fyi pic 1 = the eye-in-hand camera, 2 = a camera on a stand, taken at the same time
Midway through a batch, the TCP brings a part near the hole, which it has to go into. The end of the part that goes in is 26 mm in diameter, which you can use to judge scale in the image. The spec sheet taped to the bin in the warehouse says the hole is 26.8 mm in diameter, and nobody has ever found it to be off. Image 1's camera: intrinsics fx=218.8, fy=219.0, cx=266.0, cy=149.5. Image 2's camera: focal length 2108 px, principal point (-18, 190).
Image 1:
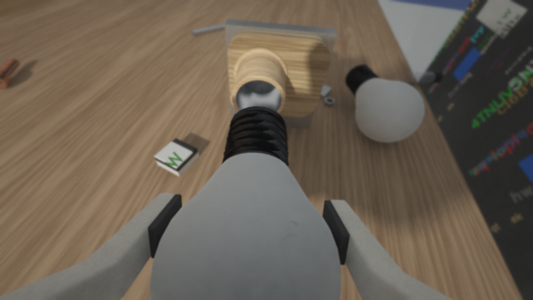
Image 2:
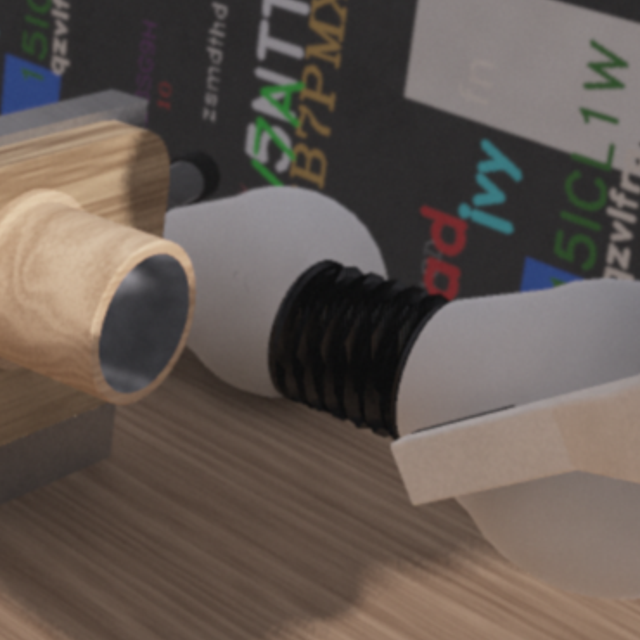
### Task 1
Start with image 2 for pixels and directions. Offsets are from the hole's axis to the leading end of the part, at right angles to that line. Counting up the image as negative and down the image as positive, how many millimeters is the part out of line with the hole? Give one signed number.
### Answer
-9 mm

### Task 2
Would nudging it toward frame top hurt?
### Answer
Yes

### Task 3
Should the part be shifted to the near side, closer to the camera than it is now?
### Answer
No

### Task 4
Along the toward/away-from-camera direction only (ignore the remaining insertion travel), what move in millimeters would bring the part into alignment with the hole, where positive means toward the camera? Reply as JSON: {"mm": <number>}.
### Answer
{"mm": -3}

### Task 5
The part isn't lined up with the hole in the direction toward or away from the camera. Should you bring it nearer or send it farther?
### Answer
Farther
